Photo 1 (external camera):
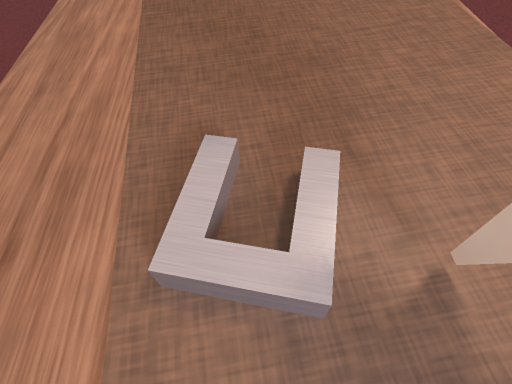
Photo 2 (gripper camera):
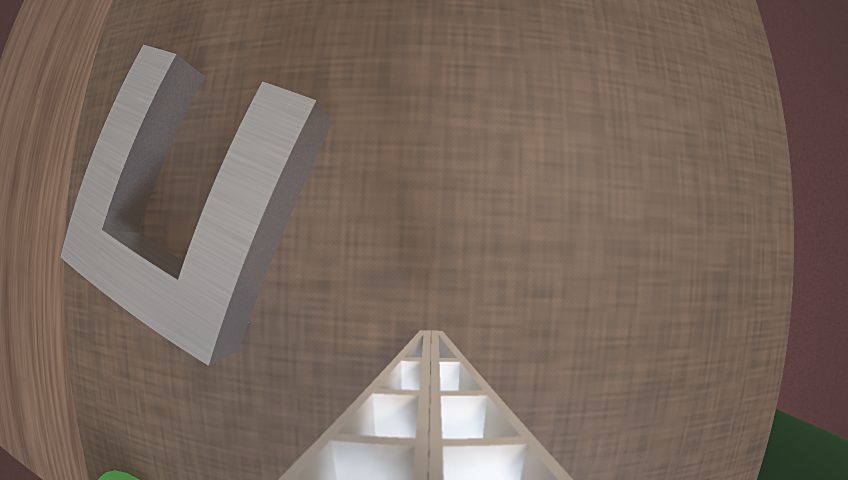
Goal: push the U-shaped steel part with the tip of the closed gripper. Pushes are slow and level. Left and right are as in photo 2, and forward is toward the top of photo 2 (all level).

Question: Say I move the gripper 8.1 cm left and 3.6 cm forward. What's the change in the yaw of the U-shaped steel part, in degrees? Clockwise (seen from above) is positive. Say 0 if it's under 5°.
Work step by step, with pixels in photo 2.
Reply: The push goes from (430, 340) to (219, 236).
In photo 2, it goes mostly left.
The center of mass is at (170, 208).
The push's line passes through the center of mass.
Pushing left, through the center of mass, slides it with almost no turn.
Answer: 0

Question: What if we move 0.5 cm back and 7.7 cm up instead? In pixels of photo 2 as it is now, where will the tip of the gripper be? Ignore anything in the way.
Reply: (429, 458)
